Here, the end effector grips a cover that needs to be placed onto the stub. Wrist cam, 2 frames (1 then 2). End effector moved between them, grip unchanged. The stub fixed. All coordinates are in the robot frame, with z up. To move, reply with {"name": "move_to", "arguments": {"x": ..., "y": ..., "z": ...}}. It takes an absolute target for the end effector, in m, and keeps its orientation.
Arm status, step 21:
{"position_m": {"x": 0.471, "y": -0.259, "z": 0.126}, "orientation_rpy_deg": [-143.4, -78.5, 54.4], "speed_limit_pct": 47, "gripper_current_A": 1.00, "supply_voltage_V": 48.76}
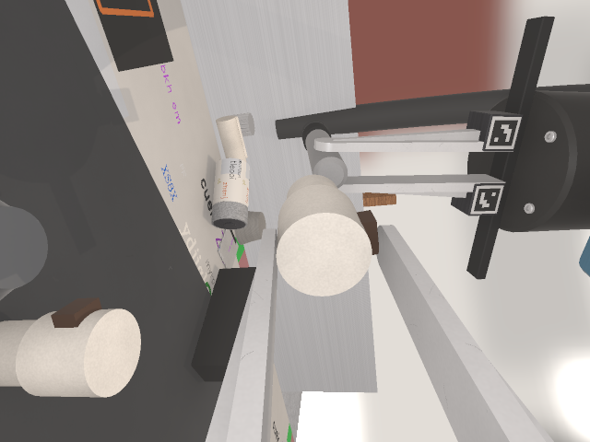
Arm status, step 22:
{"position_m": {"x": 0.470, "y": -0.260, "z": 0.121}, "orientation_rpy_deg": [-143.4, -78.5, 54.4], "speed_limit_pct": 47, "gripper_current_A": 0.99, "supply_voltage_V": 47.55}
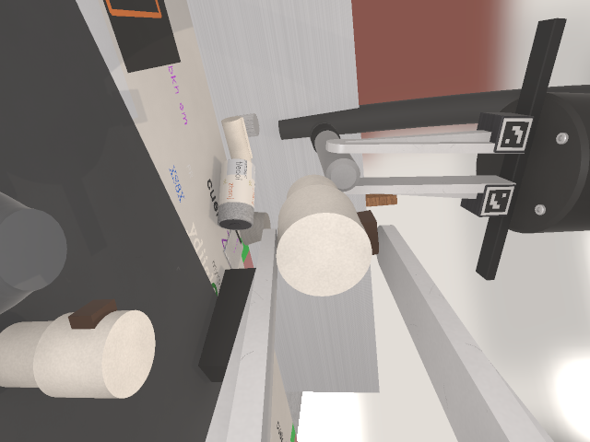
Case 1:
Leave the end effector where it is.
{"name": "move_to", "arguments": {"x": 0.470, "y": -0.260, "z": 0.121}}
